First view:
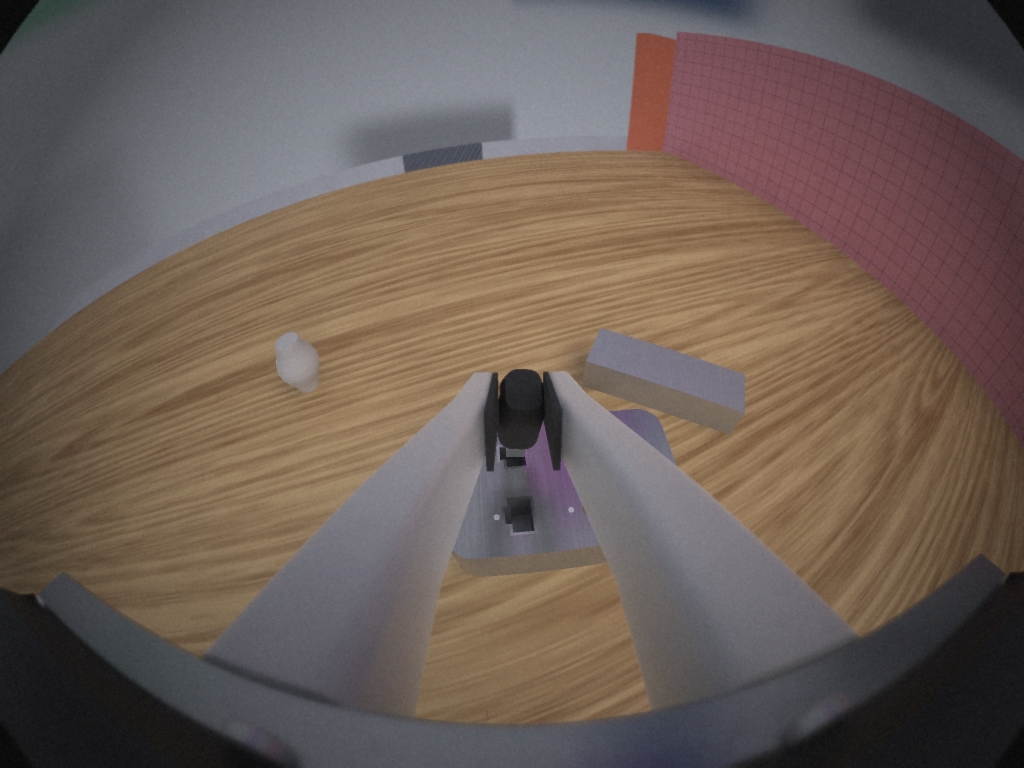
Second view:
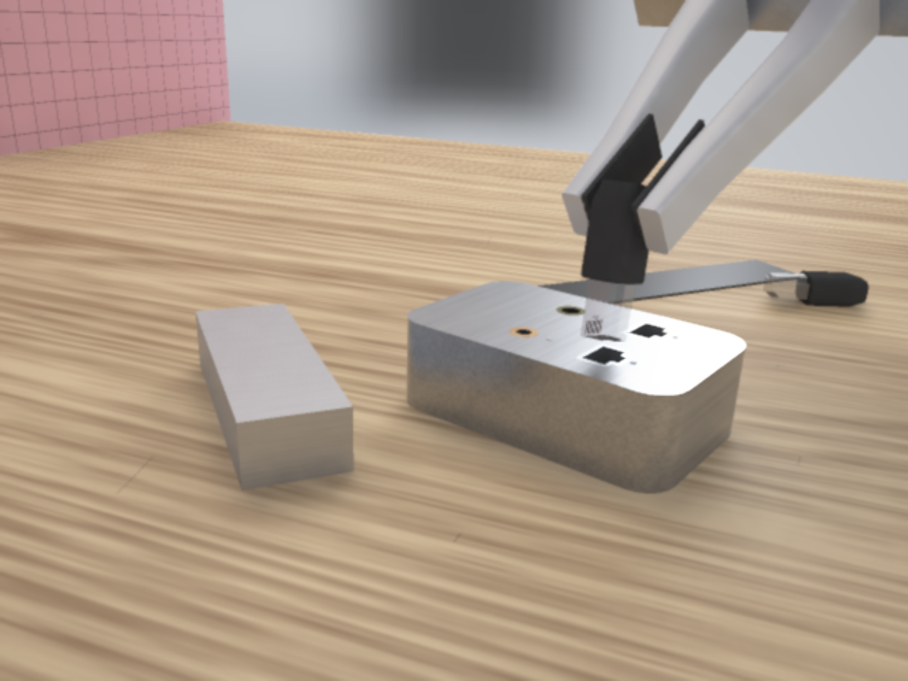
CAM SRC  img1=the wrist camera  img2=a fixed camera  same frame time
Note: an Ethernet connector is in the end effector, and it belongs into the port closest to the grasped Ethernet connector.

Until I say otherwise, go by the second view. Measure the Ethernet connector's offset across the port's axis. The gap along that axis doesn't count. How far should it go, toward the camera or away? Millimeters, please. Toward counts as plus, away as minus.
-1.0 mm
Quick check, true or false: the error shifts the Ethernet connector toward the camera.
True
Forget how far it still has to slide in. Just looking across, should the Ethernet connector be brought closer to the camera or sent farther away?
farther away
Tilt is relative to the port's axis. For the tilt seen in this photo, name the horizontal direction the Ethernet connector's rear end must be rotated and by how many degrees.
Left, 3°
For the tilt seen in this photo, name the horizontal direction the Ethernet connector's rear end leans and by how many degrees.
Right, 3°
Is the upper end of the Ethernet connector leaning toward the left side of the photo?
No
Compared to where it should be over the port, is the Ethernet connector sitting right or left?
left
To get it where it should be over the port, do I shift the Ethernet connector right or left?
right
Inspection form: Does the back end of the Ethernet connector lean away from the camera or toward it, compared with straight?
The back end leans 12° away from the camera.
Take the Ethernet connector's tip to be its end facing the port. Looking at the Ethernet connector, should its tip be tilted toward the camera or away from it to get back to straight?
away
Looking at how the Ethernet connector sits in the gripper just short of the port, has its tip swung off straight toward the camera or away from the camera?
Its tip has swung 12° toward the camera.
